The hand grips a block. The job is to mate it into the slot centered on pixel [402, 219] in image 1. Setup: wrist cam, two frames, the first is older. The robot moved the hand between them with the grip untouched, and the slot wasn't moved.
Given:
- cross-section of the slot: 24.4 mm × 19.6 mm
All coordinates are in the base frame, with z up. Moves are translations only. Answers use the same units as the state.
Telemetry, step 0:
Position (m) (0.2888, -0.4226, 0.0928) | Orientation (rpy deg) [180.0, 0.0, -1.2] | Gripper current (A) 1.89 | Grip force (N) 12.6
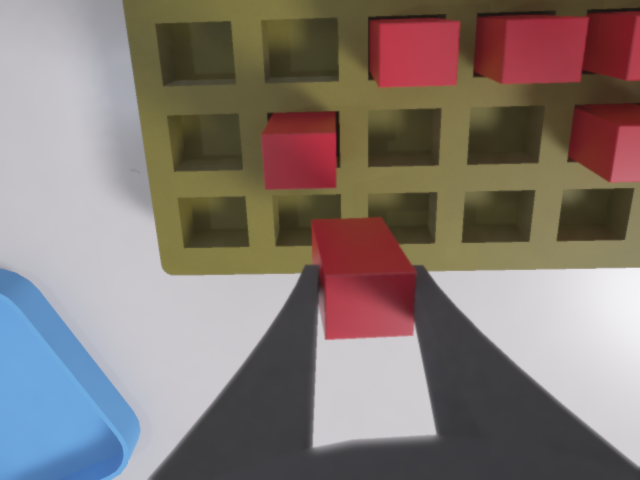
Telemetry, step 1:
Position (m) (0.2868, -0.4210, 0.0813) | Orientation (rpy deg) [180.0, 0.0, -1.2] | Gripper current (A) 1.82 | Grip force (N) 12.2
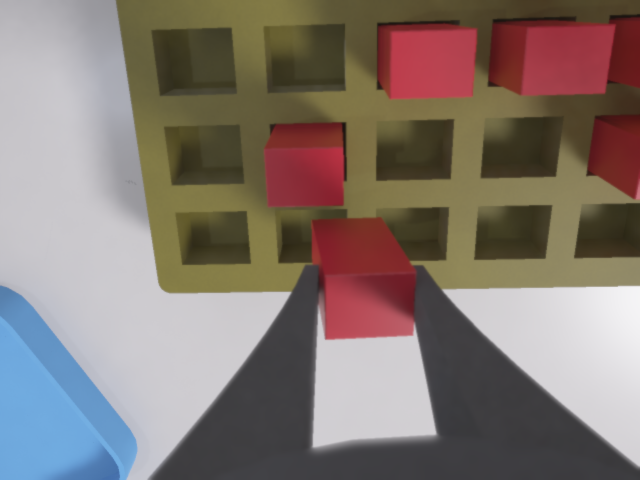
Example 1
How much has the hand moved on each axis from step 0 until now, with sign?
(-0.0020, 0.0016, -0.0115)
